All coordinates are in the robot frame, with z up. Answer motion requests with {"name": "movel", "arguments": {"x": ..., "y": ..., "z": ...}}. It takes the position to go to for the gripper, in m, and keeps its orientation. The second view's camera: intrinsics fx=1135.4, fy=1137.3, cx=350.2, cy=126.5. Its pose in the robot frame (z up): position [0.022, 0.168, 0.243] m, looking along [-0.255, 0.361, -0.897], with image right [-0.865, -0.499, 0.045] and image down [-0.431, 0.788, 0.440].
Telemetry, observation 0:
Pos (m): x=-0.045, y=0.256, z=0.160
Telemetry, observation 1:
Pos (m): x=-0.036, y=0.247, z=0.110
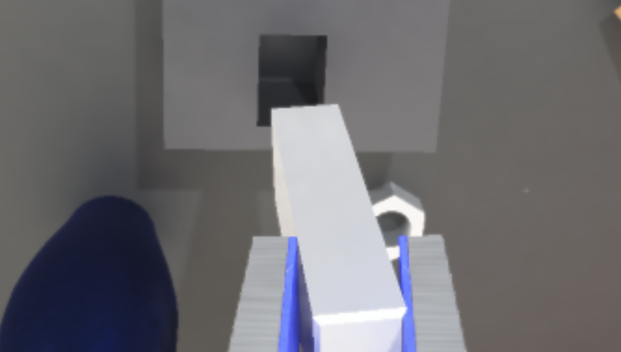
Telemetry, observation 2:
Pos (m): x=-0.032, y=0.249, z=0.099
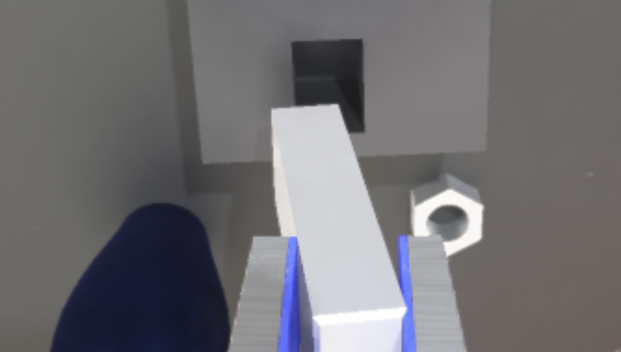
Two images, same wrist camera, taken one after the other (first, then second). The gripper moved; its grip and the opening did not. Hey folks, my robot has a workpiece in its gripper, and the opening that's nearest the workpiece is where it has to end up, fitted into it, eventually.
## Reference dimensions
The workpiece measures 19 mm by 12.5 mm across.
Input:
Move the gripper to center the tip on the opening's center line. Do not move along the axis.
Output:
{"name": "movel", "arguments": {"x": -0.033, "y": 0.241, "z": 0.099}}
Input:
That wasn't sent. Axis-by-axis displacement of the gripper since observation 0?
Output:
x=0.013, y=-0.007, z=-0.061
